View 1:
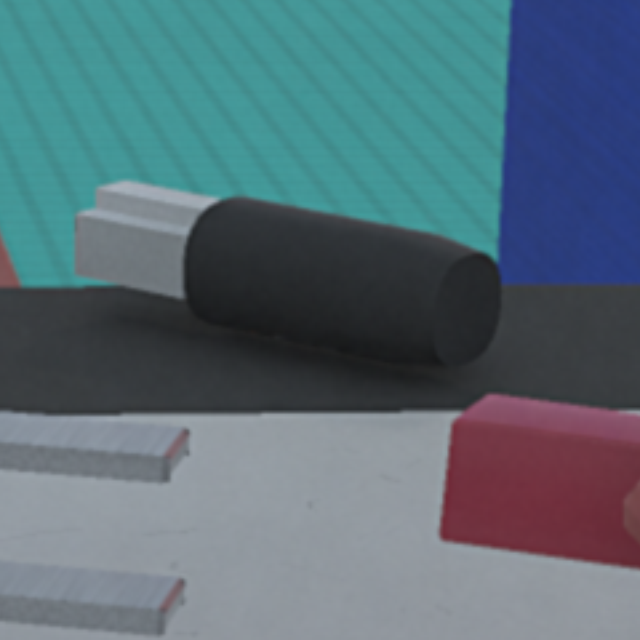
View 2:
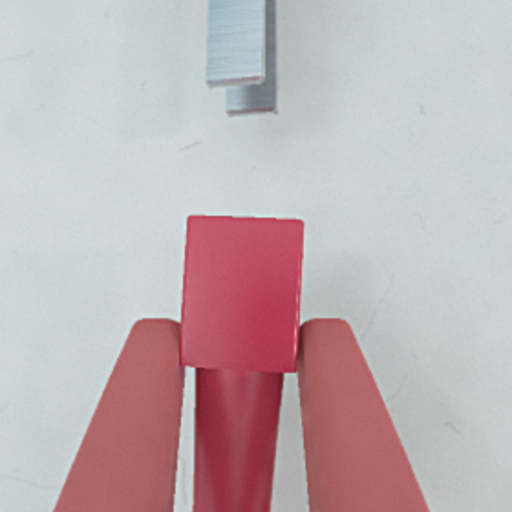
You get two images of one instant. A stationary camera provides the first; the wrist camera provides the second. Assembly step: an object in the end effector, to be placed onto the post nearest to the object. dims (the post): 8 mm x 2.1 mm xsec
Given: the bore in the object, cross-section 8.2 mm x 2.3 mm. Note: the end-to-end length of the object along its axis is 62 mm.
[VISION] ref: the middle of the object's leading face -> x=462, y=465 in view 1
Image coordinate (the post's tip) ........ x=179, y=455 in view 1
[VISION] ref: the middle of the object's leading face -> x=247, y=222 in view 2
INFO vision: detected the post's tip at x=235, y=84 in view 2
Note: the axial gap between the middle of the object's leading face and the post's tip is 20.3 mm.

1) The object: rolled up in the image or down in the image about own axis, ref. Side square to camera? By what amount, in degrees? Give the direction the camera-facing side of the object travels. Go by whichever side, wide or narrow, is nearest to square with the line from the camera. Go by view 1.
Down, 9°
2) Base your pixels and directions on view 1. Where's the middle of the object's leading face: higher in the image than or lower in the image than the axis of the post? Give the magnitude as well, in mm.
Higher, 1 mm
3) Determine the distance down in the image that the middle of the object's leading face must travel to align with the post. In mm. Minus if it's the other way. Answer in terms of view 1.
1
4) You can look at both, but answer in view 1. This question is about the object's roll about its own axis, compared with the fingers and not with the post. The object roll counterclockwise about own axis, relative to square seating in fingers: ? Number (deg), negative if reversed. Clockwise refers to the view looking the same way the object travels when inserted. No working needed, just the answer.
5
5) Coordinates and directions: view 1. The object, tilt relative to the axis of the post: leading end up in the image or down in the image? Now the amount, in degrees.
Up, 3°
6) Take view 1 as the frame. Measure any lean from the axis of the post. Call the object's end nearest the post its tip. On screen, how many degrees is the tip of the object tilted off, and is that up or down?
3°, up
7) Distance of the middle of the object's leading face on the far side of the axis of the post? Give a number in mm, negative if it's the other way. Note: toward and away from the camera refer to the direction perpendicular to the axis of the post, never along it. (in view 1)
2
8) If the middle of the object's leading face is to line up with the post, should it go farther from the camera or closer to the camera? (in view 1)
Closer
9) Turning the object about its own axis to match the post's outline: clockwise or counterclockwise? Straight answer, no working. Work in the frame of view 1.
Counterclockwise
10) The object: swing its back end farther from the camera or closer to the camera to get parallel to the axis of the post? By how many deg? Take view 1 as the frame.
Farther, 2°
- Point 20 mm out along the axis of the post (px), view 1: x=453, y=478
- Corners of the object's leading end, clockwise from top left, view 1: x=451, y=417, x=487, y=392, x=473, y=511, x=436, y=542
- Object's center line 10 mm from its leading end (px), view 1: x=600, y=485
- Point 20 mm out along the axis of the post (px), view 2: x=232, y=221
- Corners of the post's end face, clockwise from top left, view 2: x=205, y=83, x=261, y=79, x=264, y=84, x=209, y=89
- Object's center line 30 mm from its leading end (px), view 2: x=234, y=451
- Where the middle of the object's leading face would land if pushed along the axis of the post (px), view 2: x=249, y=81
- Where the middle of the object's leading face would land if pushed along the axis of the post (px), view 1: x=185, y=442
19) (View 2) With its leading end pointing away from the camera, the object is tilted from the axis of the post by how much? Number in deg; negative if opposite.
-3
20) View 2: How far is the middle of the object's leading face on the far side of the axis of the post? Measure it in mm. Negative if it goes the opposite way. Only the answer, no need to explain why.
-1
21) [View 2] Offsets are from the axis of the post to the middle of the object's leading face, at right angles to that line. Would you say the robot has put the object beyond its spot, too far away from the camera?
No
